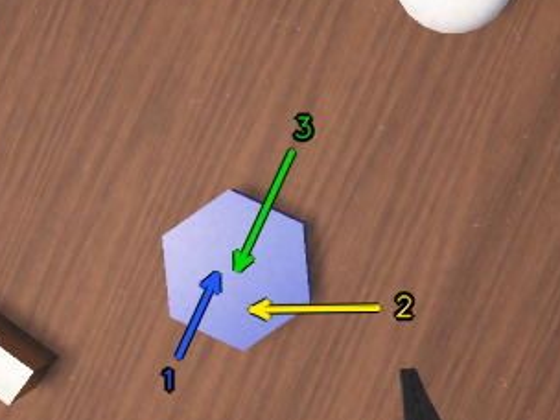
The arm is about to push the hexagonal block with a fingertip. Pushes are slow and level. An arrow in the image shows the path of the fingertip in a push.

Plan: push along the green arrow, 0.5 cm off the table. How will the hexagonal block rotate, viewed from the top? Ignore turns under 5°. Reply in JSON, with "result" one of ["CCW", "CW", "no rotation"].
{"result": "no rotation"}
